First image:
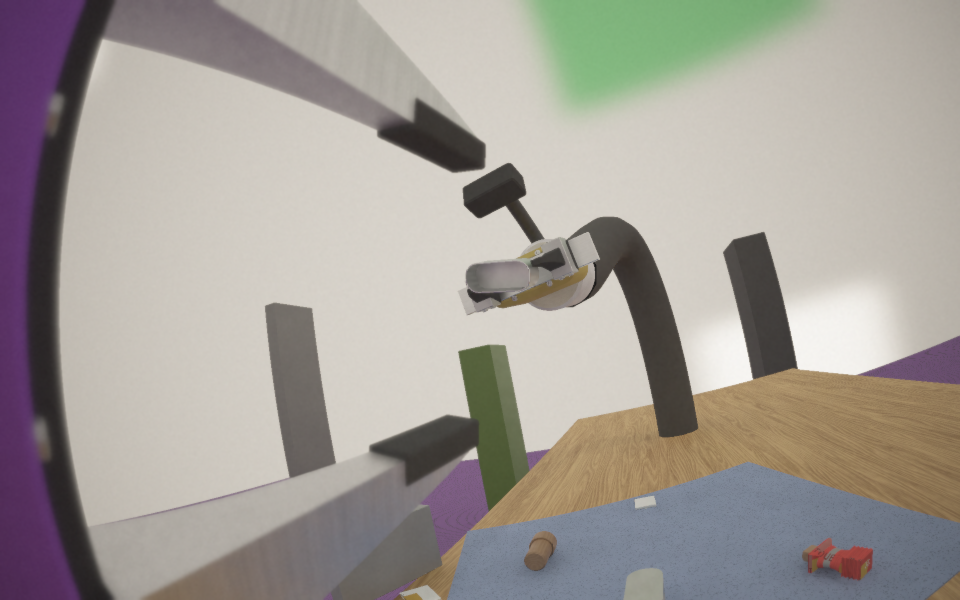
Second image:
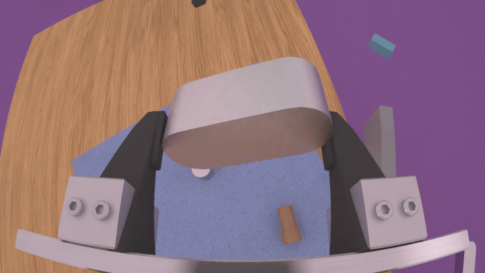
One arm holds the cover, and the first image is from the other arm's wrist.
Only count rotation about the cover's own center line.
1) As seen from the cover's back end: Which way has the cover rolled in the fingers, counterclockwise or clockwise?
Counterclockwise
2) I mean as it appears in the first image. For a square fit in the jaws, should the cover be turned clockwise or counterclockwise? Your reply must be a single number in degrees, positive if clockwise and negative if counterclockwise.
-19
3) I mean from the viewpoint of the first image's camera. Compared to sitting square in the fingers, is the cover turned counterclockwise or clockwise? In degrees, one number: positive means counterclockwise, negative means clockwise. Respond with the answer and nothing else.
-19
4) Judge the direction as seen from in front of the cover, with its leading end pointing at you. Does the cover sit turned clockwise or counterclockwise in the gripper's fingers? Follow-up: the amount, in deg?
19° clockwise
